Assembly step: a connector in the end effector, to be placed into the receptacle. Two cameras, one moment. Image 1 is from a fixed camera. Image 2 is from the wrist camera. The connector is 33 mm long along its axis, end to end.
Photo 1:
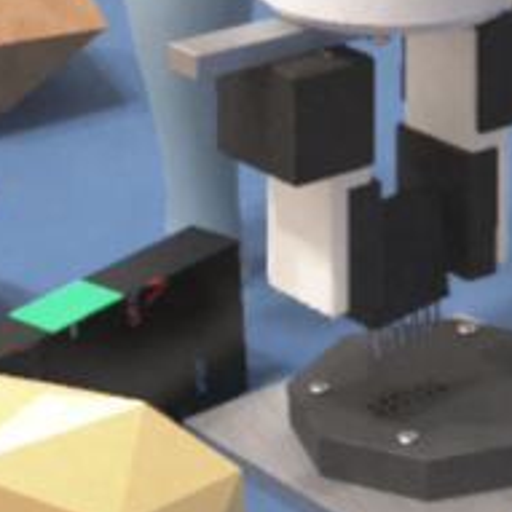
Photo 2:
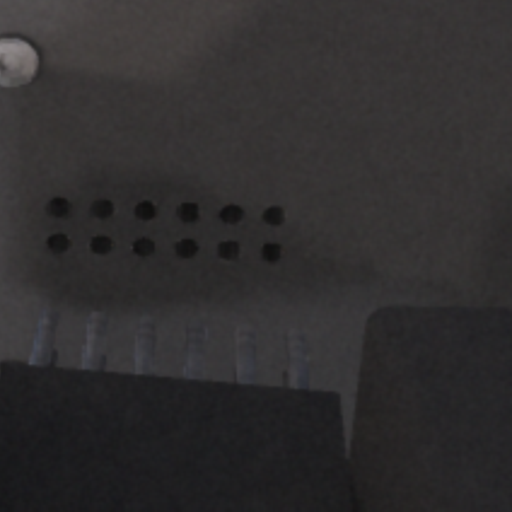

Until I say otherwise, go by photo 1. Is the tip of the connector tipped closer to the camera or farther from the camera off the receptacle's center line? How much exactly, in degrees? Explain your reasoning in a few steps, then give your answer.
If it were straight, the connector would be seen about 64° from end-on
It's seen about 62° from end-on
Its rear end leans 64 - 62 = 2° closer to the camera, so its tip points farther from the camera
=> farther, 2°
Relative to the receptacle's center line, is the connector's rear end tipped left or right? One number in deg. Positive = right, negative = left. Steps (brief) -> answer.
Tip at (403, 339)
30 mm back along its center line: (391, 218)
If it were straight, that would be at (398, 215)
The difference has a component of 7.3 px left
At about 4.59 px/mm, that's 7.3 / 4.59 = 1.6 mm
Its rear end leans asin(1.6 / 30) = 3° that way, so its tip points right
=> -3
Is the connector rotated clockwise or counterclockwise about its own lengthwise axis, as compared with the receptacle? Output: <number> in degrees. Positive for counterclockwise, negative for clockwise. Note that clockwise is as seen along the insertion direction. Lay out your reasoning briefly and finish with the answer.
Across its tip, its midline runs from (373, 354) to (433, 325)
Matched to the receptacle, that would run from (373, 354) to (433, 325)
So it's rolled about 0°
=> 0
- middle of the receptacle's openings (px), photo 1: (406, 397)
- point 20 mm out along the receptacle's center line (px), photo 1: (403, 316)
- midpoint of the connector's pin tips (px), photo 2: (170, 345)
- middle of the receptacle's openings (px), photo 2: (166, 231)
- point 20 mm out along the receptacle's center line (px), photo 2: (171, 404)
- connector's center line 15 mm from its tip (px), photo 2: (159, 507)
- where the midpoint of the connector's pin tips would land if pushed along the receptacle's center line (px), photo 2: (166, 230)
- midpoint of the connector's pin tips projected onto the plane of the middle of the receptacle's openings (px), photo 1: (406, 397)
